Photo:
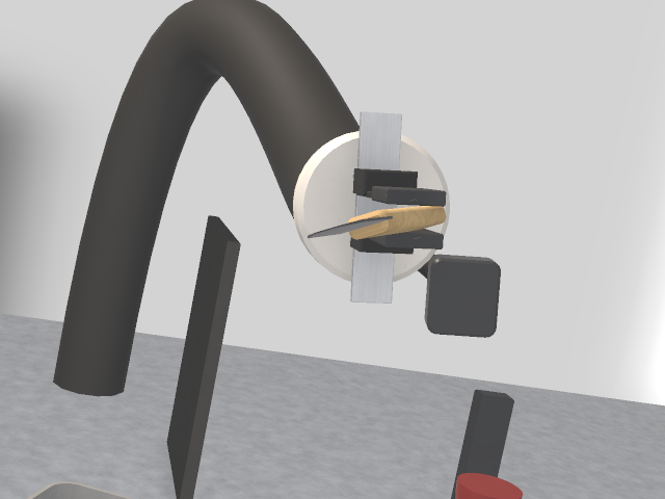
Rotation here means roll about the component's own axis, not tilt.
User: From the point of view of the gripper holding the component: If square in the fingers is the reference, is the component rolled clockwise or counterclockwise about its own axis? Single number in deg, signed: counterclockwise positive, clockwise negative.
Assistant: -19
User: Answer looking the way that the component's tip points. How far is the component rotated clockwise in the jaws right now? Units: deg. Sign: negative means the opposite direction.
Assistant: 19
